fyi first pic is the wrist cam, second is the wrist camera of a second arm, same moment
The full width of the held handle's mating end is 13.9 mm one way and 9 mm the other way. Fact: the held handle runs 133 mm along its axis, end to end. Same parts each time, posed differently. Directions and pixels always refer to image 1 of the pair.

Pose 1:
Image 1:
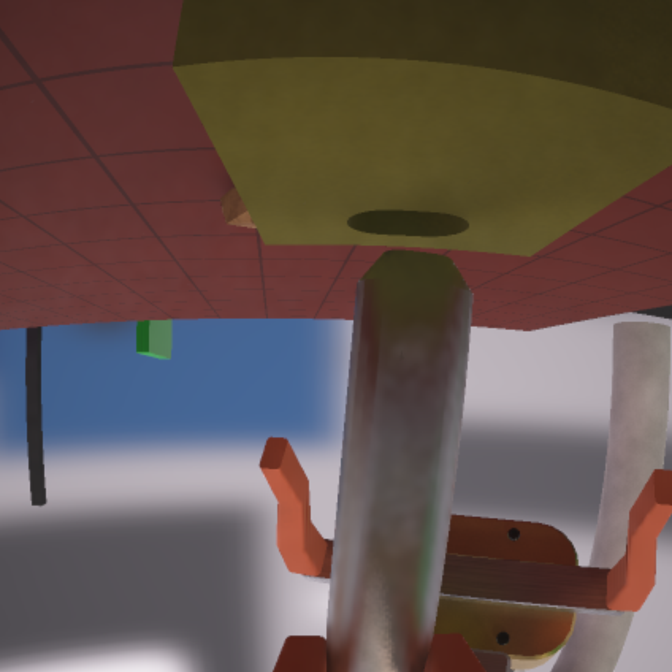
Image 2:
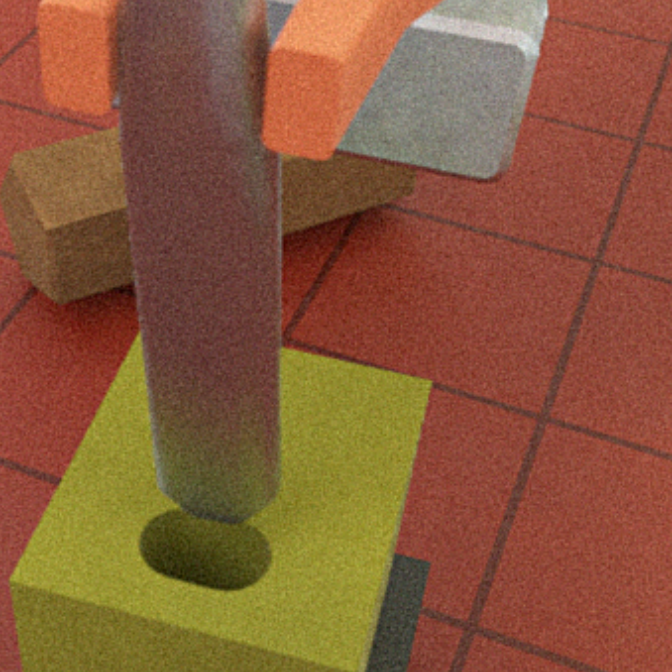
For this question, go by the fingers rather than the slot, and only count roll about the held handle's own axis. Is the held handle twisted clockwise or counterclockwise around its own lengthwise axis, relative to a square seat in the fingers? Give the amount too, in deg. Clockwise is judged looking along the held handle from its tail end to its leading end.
0 deg

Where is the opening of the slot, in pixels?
(408, 224)

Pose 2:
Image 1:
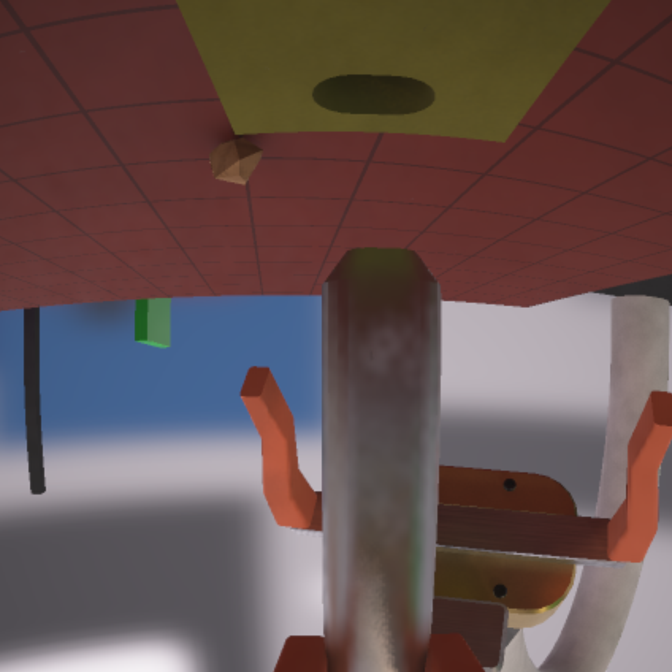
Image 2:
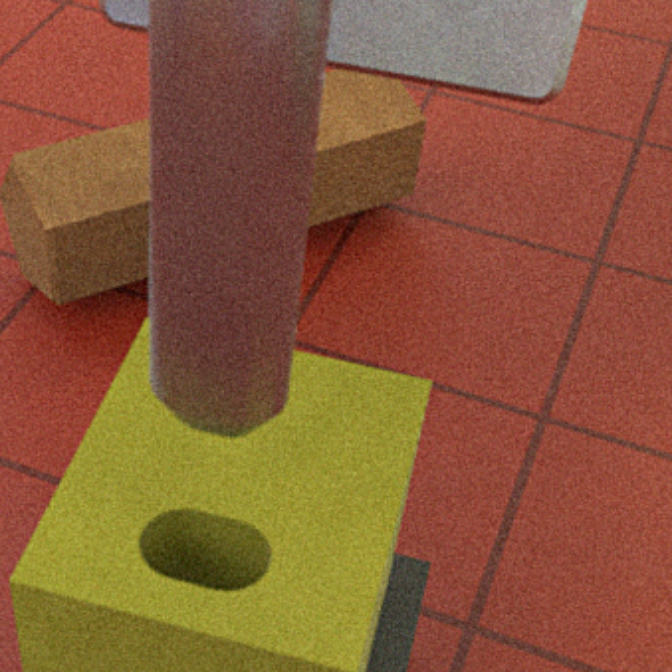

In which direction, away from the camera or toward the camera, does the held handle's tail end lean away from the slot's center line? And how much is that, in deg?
0 deg

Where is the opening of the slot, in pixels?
(373, 95)

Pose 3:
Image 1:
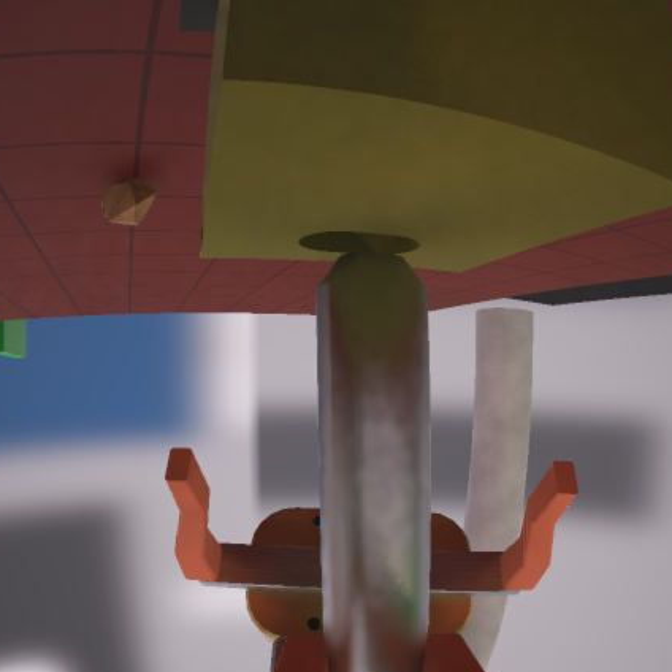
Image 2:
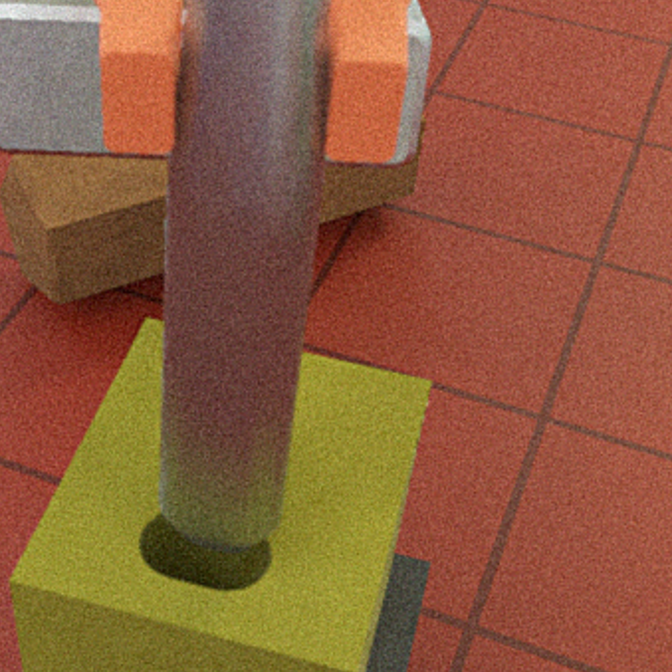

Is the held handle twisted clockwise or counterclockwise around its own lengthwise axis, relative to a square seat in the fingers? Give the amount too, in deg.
clockwise, 15 deg

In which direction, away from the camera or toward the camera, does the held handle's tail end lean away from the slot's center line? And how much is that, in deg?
toward, 4 deg

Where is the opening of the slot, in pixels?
(359, 243)

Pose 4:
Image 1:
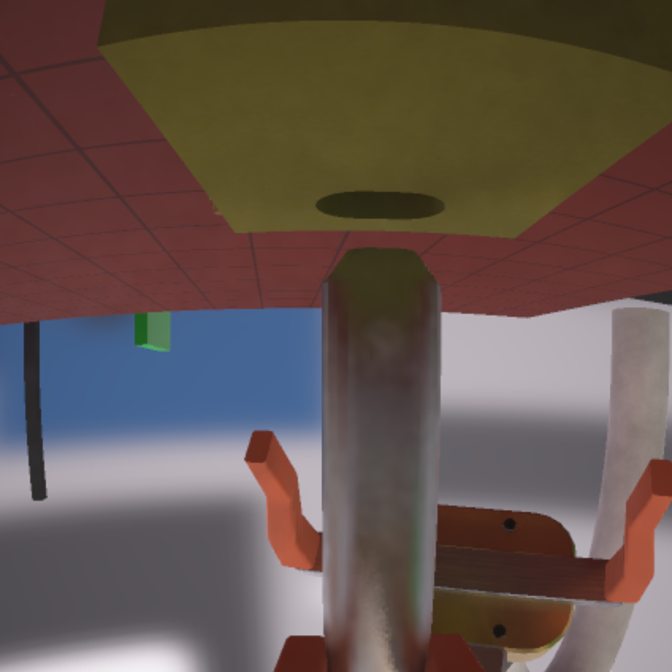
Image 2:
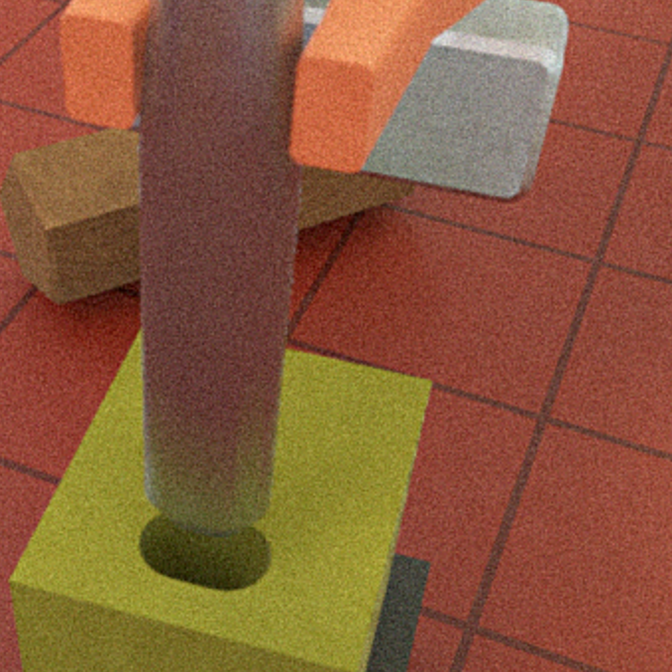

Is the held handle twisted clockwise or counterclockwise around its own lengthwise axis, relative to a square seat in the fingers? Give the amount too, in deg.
0 deg

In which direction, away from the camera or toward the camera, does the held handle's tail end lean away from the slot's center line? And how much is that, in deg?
0 deg

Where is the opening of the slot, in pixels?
(380, 206)

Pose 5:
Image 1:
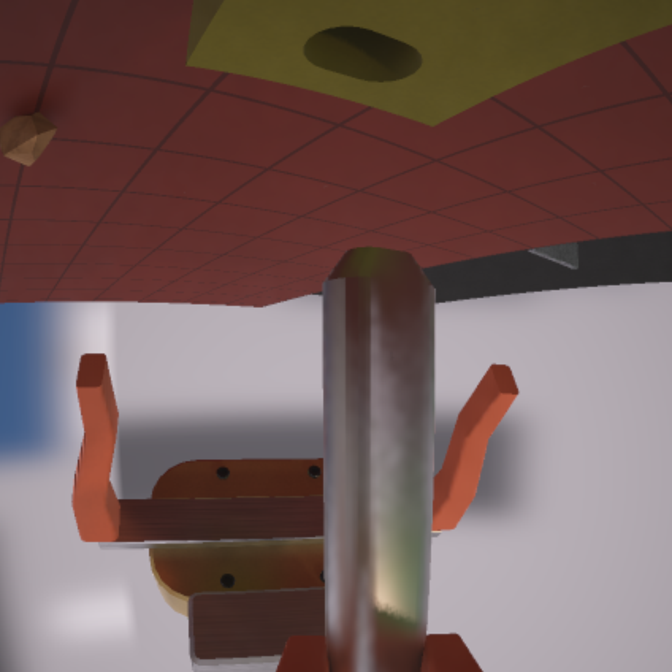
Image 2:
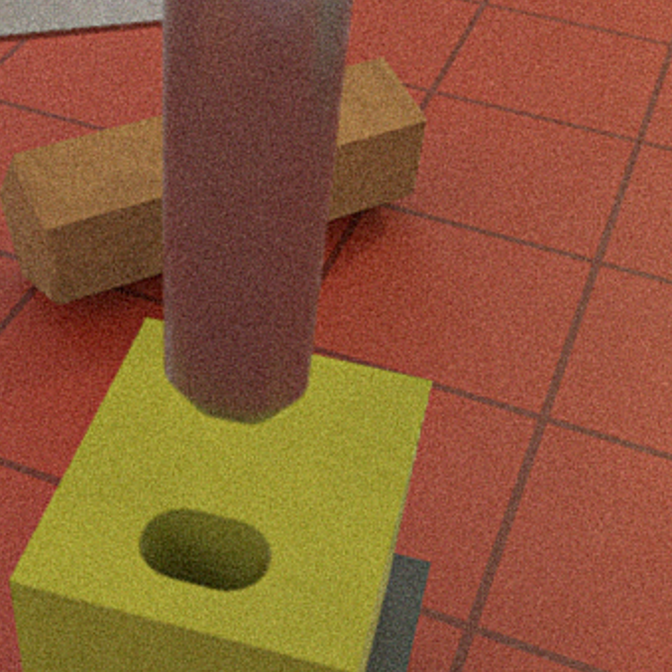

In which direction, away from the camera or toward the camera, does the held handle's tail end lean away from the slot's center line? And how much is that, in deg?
0 deg

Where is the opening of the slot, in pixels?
(363, 56)
